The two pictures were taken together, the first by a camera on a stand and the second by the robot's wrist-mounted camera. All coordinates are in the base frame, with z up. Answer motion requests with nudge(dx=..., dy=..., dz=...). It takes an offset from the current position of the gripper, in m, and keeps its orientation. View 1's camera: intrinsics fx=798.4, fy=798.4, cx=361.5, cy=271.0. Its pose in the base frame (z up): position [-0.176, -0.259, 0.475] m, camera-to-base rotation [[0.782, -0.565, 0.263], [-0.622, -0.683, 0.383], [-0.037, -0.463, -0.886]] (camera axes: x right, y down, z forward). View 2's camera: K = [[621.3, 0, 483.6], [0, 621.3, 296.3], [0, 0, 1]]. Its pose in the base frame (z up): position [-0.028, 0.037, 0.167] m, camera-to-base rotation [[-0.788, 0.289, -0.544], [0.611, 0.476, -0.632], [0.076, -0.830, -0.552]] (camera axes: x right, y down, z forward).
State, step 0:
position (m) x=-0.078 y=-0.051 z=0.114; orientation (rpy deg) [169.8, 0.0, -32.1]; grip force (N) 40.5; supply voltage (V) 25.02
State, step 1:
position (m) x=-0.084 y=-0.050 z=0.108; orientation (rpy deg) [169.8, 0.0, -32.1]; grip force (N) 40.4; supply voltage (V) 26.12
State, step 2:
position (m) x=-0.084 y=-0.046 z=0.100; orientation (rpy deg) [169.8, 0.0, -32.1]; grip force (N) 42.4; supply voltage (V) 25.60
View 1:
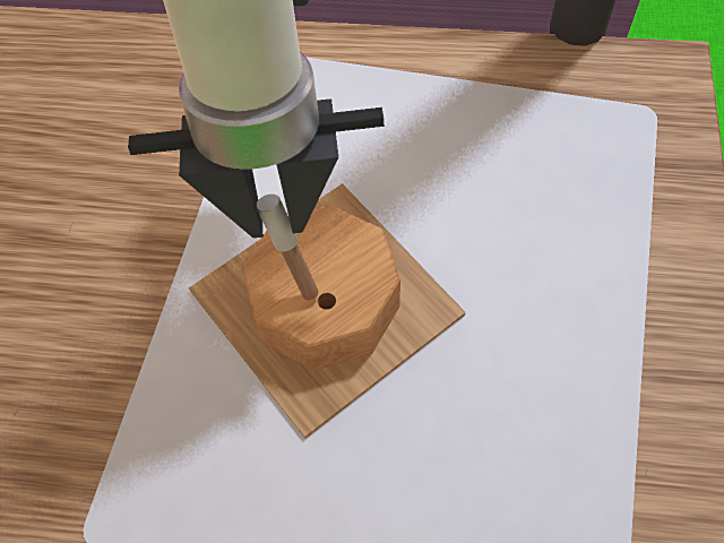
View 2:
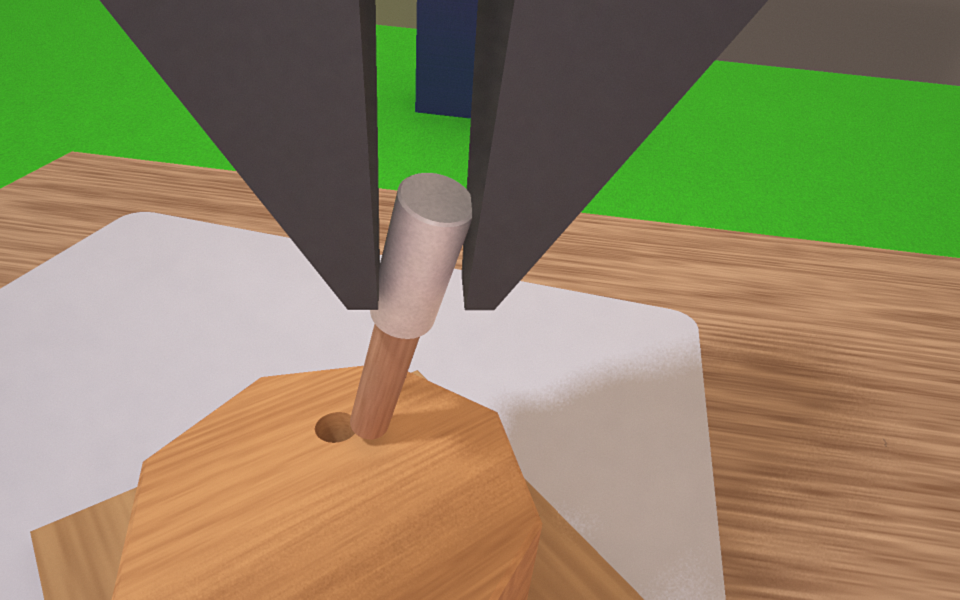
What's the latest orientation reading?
[169.8, 0.0, -32.1]

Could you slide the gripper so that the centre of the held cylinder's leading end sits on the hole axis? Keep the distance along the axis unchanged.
nudge(dx=0.006, dy=-0.007, dz=0.000)

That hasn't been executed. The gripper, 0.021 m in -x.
nudge(dx=-0.021, dy=0.000, dz=0.000)
